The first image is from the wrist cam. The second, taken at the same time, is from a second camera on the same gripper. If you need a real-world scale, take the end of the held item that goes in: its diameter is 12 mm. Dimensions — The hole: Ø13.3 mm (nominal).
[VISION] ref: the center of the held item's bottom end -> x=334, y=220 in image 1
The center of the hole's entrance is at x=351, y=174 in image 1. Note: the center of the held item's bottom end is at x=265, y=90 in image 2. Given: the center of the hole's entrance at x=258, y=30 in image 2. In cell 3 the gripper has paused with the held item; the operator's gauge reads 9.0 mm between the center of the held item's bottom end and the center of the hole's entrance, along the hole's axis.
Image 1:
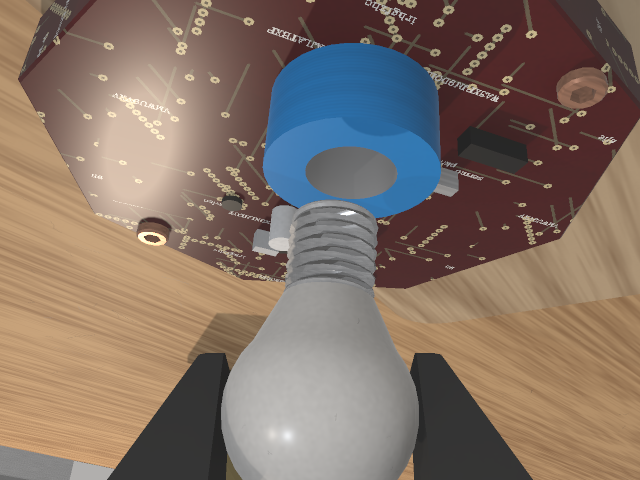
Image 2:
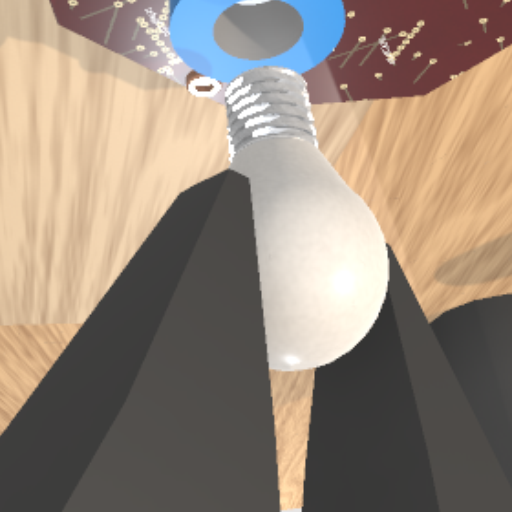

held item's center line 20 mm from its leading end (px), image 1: x=323, y=362
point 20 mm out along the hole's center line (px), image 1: x=345, y=301
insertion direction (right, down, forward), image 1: [0.06, -0.87, 0.48]
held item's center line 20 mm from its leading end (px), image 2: x=283, y=218
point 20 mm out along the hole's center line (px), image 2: x=272, y=145
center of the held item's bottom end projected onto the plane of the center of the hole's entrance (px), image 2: x=259, y=42
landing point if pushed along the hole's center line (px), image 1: x=337, y=166
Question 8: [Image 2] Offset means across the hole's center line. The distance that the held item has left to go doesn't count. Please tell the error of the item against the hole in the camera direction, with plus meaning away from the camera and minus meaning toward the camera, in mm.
+3 mm
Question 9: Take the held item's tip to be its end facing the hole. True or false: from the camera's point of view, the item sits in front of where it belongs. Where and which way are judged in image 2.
False
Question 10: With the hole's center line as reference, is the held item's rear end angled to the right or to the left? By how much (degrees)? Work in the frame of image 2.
1° right
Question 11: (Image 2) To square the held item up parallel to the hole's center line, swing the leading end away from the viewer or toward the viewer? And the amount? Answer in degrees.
1° away
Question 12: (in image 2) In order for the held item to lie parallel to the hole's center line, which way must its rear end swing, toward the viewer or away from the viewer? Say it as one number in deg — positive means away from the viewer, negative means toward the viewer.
-1
